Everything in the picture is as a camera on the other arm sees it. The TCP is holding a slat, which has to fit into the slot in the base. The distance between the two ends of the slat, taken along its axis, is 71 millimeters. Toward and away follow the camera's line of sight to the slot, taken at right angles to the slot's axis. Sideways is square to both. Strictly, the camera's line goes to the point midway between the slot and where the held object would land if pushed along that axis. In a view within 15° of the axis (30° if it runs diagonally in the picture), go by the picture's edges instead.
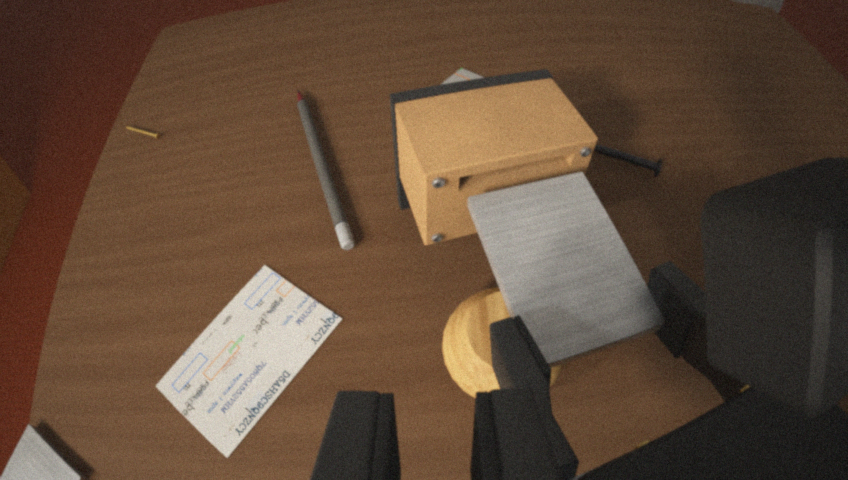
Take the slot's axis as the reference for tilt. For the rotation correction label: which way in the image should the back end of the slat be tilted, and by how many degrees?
Right, 2°
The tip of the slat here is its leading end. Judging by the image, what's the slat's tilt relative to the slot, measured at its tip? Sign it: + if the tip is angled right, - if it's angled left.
2°
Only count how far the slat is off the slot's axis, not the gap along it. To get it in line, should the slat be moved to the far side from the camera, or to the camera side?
To the camera side, 1.1 mm.
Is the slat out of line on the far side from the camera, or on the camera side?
On the far side from the camera, 1.1 mm.
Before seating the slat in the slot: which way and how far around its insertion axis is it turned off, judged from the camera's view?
counterclockwise 3°
